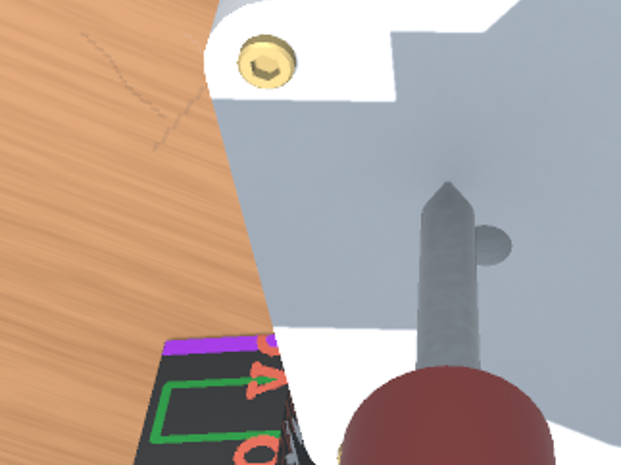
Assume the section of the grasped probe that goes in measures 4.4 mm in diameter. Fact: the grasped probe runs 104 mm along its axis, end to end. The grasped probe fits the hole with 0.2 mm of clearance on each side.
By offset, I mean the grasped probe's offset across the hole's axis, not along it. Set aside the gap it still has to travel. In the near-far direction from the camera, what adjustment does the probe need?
Move it farther from the camera.
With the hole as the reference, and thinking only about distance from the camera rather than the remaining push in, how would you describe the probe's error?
Closer to the camera than the target
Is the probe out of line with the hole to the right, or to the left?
left
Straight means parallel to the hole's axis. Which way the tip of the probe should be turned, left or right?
It should be turned to the right.
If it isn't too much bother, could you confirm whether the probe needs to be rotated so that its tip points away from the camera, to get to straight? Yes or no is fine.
No
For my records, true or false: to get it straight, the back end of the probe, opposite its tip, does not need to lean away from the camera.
False
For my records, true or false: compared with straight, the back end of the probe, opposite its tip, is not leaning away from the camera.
True
